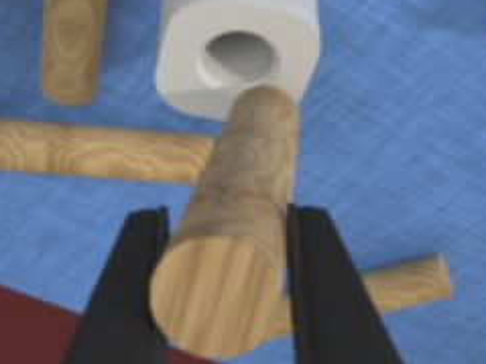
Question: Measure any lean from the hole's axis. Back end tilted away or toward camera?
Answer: toward
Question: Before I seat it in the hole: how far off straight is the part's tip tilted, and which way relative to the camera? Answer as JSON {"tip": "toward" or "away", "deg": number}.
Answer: {"tip": "away", "deg": 34}
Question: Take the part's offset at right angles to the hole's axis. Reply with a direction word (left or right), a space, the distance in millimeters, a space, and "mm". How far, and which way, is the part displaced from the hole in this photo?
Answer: right 5 mm
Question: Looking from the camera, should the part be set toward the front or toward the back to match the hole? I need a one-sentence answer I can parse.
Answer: It should be set toward the front.
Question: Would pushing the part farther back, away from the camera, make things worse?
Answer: Yes
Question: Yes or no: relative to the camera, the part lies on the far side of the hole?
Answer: Yes
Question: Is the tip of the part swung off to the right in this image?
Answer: Yes.
